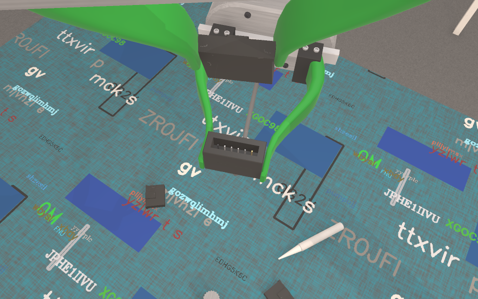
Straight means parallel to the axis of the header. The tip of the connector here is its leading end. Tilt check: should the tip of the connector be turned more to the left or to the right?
left

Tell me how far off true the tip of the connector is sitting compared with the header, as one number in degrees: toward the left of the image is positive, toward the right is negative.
-6°

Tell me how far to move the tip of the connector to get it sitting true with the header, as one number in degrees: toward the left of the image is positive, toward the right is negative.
6°

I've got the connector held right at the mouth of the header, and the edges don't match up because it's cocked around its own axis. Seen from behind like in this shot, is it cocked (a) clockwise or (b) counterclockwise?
b

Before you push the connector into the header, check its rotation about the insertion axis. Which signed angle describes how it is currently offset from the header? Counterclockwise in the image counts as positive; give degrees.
+2°

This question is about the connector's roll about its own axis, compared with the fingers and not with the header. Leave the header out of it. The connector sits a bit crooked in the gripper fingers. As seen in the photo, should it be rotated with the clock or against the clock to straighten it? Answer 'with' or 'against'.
against

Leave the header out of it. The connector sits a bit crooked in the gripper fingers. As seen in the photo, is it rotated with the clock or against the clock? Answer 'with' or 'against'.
with

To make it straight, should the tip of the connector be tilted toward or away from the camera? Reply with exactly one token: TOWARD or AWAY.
TOWARD

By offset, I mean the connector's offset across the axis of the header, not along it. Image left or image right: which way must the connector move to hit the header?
Image left

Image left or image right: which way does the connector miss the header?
Image right
